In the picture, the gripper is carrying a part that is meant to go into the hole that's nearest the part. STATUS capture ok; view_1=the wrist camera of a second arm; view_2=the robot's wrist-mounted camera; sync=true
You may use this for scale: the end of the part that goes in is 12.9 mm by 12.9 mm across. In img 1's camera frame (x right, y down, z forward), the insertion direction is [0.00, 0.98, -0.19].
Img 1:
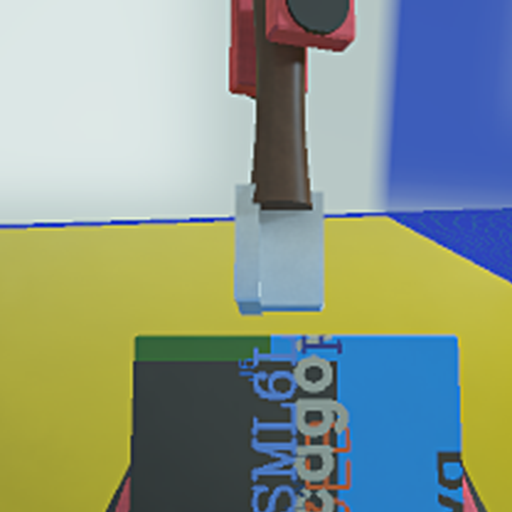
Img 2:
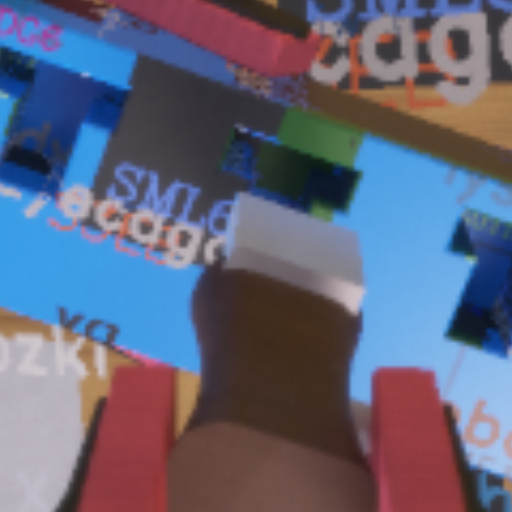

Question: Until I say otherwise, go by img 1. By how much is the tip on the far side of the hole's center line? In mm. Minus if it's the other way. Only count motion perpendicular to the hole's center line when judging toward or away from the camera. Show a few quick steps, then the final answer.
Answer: Img 1: tip at (280, 308), hole at (262, 378)
Img 2: tip at (277, 266), hole at (275, 210)
Let g be the gap along the axis, d the offset away from img 1's camera, and s the offset to the right in img 1
s ≈ 2.5 mm
In img 1 it looks 10.3 mm out along the axis: 0.99 g - 0.1 d = 10.3
In img 2 it looks 0.3 mm across the axis (right is positive): 0.95 d - 0.3 s = 0.3
Solving: g = 10.5 mm, d = 1.1 mm
Answer: 1.1
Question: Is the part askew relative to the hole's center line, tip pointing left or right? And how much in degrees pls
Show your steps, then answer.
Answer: Tip at (280, 308)
30 mm back along its center line: (280, 116)
If it were straight, that would be at (280, 116)
The difference has a component of 0.0 px left
At about 6.48 px/mm, that's 0.0 / 6.48 = 0.0 mm
Its back end leans asin(0.0 / 30) = 0° that way
Answer: 0 deg
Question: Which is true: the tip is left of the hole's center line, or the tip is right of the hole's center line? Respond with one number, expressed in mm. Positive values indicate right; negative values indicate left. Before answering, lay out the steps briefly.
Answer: Tip at (280, 308), hole at (262, 378)
Gap along the axis ≈ 10.4 mm
Pushed straight in, it lands at (280, 379)
Its miss has a component of 17.1 px right
Scale that way ≈ 6.87 px/mm
Offset = 17.1 / 6.87 = 2.5 mm
Answer: 2.5
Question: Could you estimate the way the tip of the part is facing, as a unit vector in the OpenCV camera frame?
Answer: [0.00, 0.98, -0.19]
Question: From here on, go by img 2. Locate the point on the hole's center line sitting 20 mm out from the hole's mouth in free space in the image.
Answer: (274, 272)
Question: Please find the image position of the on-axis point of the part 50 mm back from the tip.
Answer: (272, 493)
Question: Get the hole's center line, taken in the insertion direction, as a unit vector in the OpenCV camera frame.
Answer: [0.00, -0.25, 0.97]
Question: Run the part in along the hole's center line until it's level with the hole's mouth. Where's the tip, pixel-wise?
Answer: (277, 234)
